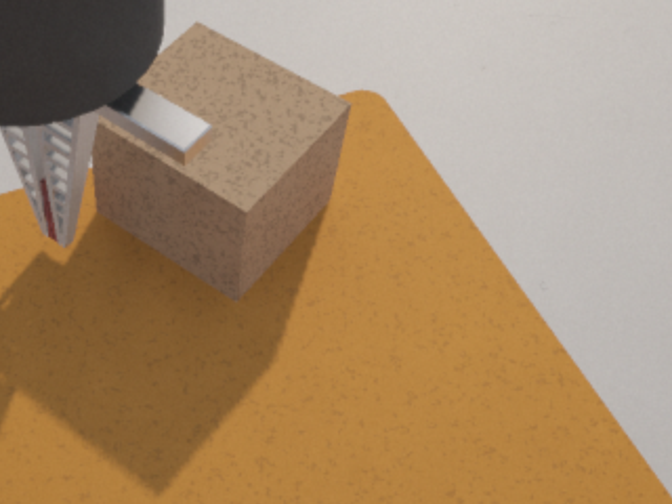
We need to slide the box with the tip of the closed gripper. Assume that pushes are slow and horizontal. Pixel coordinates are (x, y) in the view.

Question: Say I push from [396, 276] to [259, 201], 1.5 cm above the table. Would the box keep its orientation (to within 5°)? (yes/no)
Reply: yes
